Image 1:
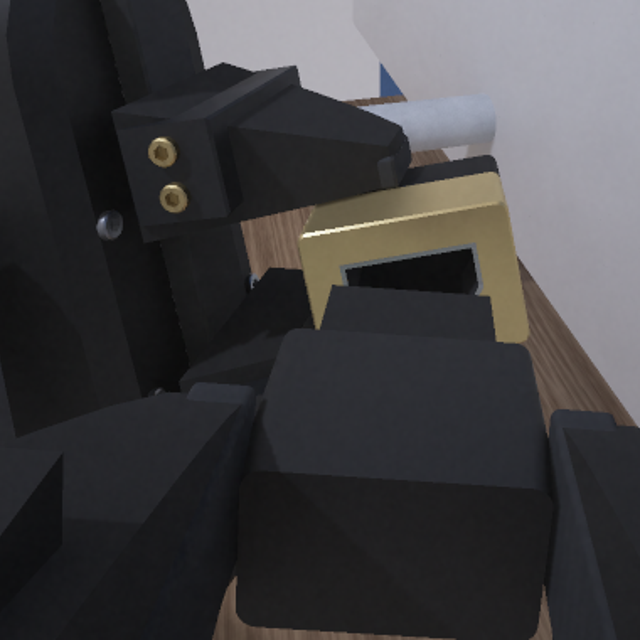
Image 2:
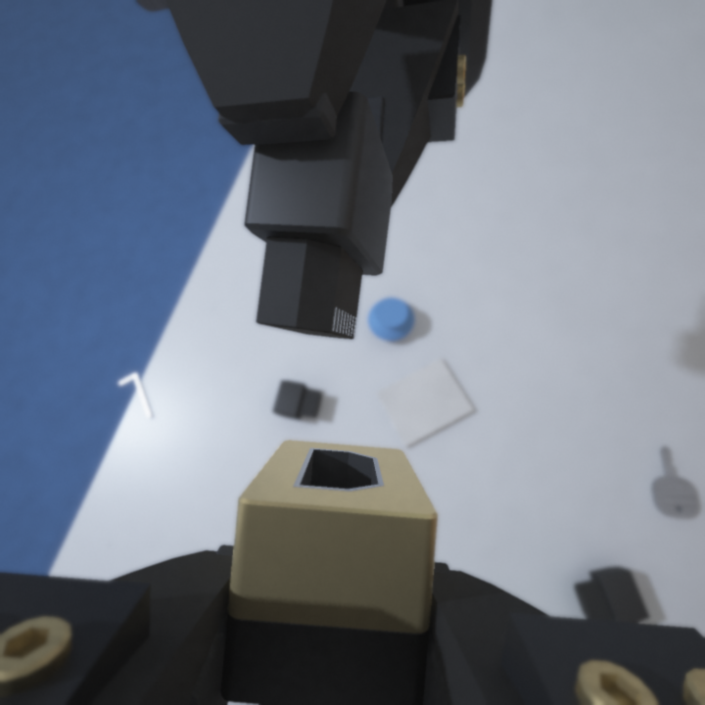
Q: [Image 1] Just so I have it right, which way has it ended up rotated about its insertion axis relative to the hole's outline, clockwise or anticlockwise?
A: Clockwise
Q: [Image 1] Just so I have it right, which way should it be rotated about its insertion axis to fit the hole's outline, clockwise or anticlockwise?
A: Anticlockwise
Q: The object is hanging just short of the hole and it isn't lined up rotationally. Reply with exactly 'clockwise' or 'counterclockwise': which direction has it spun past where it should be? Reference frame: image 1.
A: clockwise
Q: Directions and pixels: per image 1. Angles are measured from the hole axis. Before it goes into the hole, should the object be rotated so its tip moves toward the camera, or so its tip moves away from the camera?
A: It should be rotated so its tip moves away from the camera.
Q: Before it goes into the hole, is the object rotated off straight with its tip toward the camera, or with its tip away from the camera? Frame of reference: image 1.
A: It's rotated with its tip toward the camera.
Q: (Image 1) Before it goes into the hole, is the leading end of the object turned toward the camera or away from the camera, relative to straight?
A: toward
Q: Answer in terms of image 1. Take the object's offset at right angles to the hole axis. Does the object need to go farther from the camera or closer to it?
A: Farther from the camera, by 6.7 mm.
